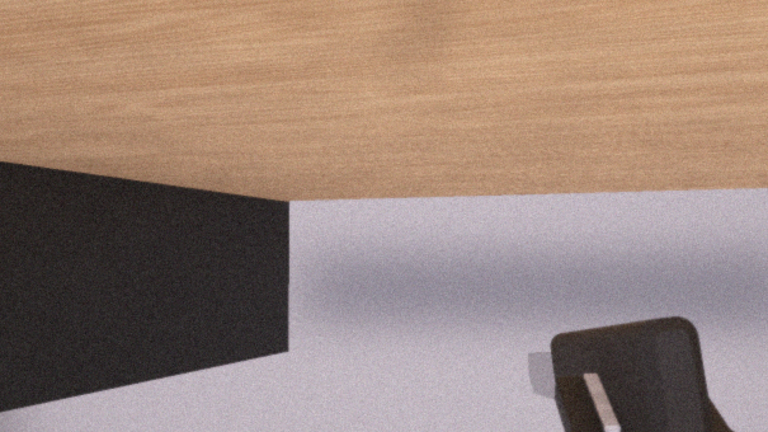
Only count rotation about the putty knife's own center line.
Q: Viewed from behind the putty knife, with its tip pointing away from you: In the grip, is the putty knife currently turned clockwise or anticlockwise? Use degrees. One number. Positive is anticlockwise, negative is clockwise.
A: 6.5

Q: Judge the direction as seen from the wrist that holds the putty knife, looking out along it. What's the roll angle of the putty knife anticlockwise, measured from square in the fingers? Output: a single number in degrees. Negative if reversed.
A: 6.5
